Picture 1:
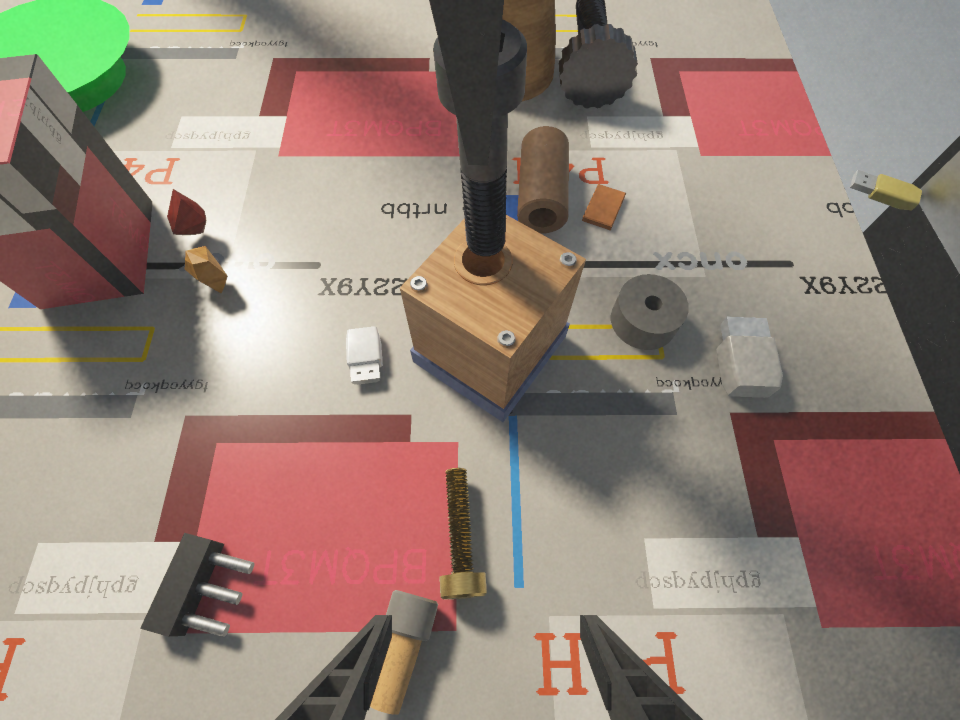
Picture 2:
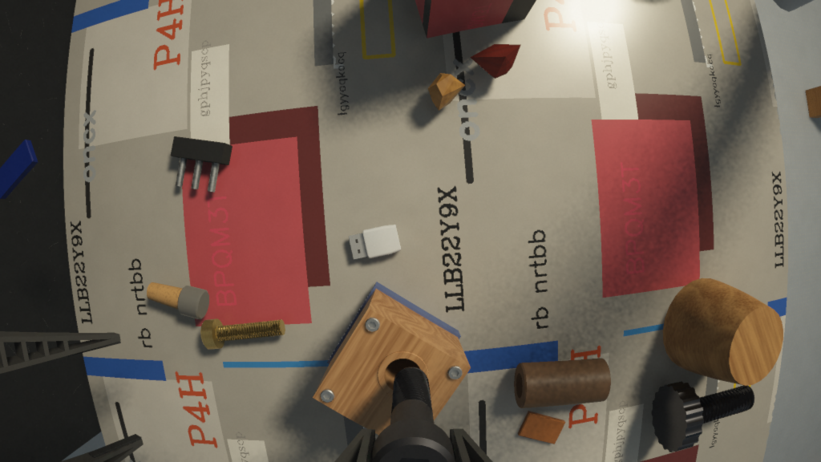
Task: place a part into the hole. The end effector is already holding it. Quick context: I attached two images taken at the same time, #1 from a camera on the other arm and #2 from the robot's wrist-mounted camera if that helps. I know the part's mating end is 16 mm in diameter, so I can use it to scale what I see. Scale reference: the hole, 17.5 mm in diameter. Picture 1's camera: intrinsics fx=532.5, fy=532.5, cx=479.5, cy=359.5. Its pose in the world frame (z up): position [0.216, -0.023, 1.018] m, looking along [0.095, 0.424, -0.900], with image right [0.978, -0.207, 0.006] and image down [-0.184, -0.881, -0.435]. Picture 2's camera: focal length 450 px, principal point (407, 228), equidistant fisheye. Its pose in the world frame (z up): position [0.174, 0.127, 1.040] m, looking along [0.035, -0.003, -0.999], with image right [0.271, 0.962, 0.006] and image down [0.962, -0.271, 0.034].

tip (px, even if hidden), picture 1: (485, 241)
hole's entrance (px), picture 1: (483, 259)
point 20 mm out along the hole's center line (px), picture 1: (483, 226)
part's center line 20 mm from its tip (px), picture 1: (484, 207)
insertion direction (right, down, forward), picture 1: [-0.01, 0.43, 0.90]
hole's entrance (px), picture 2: (403, 375)
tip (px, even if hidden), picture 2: (411, 382)
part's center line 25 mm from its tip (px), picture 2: (411, 402)
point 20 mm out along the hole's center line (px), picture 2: (402, 392)
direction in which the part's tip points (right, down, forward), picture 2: [0.00, 0.00, 1.00]
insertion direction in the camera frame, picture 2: [-0.01, -0.03, 1.00]
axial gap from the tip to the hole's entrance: 6.6 mm
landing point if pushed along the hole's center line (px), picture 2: (411, 377)
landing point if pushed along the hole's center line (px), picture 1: (485, 251)
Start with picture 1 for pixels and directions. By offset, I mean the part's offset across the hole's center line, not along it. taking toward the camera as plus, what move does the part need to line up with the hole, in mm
+3.7 mm
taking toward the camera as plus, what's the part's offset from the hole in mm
-3.7 mm
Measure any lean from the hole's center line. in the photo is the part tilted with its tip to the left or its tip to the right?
right
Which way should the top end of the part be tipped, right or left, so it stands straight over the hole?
It should be tipped right.
